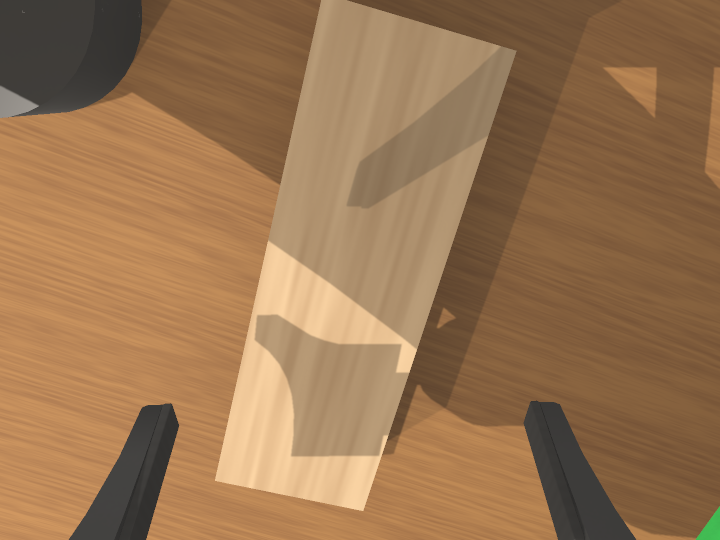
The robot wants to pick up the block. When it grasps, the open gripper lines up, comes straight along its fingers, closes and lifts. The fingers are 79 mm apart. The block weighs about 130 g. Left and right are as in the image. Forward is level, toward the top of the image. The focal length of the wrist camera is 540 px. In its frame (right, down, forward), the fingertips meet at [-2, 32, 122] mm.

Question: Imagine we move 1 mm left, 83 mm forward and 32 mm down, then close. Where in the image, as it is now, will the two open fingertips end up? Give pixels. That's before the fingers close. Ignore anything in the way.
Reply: [174, 25] and [514, 26]

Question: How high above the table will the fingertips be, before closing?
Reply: 38 mm

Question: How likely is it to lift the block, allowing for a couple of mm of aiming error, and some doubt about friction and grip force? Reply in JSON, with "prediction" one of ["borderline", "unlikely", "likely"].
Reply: {"prediction": "unlikely"}

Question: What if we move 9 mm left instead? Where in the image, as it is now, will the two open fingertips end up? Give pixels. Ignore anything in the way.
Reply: [137, 414] and [488, 411]

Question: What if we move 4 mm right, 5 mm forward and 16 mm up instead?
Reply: [170, 436] and [573, 433]

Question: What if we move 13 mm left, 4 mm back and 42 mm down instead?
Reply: [177, 345] and [439, 343]

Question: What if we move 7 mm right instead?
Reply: [209, 413] and [558, 410]

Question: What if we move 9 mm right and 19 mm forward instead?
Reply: [210, 336] and [577, 334]

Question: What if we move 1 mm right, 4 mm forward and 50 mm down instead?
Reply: [226, 311] and [480, 310]
